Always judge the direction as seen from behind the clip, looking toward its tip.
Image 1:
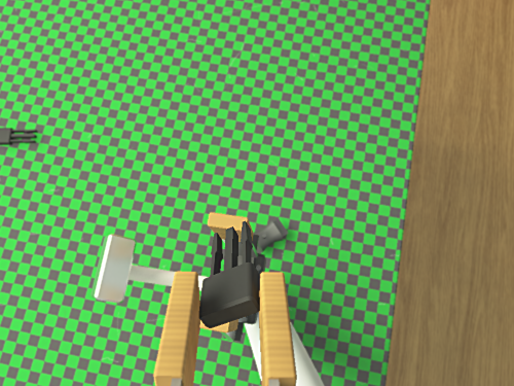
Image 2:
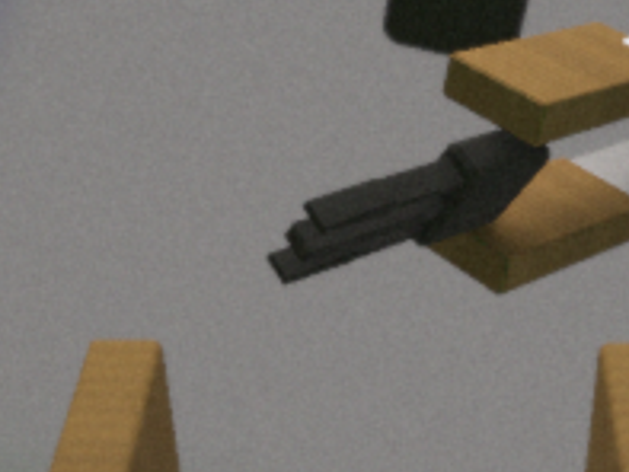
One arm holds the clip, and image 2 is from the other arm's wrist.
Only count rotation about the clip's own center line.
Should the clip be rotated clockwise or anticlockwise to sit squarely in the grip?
clockwise
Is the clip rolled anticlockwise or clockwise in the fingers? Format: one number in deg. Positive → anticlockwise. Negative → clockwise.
26.5
